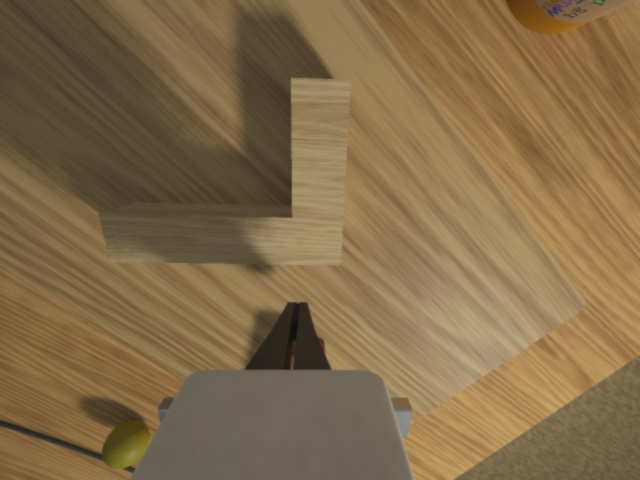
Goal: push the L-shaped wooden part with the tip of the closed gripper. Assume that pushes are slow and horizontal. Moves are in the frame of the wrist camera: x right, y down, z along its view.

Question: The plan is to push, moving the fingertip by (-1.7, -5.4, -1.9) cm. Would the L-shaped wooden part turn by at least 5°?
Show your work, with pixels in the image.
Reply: The push goes from (297, 311) to (264, 225).
In the image, it goes mostly up.
The center of mass is at (260, 207).
The push's line passes through the center of mass.
Pushing up, through the center of mass, slides it with almost no turn.
Answer: No

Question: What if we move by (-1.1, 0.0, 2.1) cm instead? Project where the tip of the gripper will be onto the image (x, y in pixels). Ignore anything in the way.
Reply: (285, 303)

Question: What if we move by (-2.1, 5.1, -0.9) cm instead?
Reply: (262, 398)

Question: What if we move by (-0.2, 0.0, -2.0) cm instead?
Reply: (292, 320)

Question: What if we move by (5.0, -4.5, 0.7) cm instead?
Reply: (373, 241)
